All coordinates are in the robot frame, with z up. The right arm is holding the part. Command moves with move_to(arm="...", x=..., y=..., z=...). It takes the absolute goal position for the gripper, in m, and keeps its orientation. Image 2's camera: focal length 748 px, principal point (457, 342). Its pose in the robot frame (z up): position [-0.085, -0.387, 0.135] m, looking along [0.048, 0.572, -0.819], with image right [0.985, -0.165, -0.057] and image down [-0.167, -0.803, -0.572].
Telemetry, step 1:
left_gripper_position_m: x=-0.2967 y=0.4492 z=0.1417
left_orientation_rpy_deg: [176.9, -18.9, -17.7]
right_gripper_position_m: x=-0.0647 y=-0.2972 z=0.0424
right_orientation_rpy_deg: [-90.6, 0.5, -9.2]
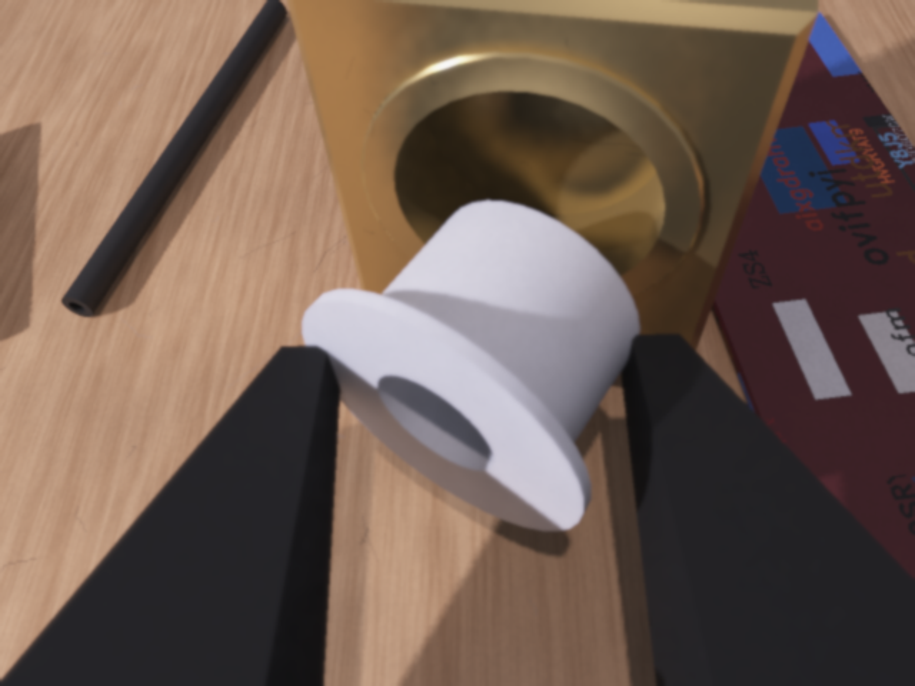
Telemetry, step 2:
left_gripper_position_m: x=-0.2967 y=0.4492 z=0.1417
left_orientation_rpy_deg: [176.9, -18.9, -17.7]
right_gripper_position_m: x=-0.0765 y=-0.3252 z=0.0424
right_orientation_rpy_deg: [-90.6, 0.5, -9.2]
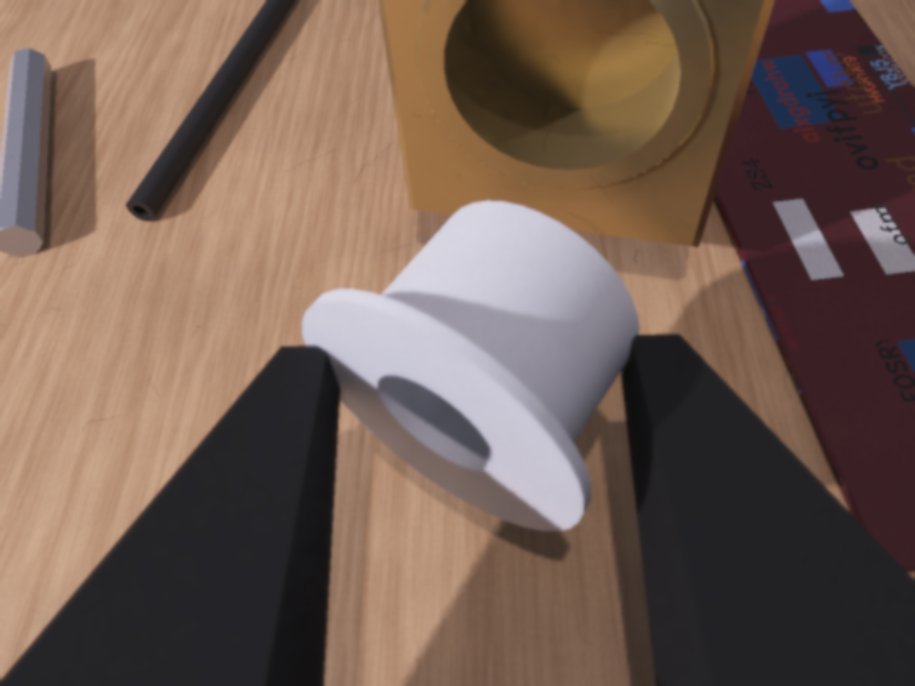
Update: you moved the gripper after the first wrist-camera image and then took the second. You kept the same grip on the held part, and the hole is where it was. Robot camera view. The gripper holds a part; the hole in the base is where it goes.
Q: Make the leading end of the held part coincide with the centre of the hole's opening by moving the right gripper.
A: move_to(arm="right", x=-0.0652, y=-0.2902, z=0.0538)

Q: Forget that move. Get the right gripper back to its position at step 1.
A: move_to(arm="right", x=-0.0647, y=-0.2972, z=0.0424)

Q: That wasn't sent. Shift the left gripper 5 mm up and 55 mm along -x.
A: move_to(arm="left", x=-0.3517, y=0.4492, z=0.1467)
